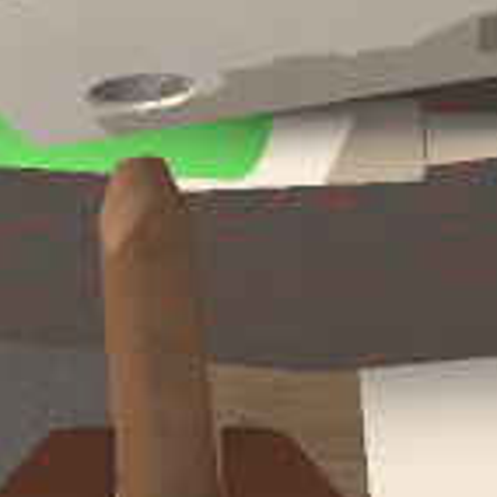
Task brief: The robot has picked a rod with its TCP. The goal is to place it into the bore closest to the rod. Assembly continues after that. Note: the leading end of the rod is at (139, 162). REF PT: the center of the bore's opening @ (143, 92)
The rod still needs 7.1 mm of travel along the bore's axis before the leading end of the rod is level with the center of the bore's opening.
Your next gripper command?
Move the rod 1.2 mm right and 1.7 mm to the near side. Then slide it straight in.
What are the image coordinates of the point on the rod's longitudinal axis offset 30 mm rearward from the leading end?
(167, 474)
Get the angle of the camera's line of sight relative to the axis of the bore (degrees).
72°
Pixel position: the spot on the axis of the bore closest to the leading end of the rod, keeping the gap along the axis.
(150, 157)
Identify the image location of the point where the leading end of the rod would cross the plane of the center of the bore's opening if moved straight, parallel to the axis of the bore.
(133, 98)
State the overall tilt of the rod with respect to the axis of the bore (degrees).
1°
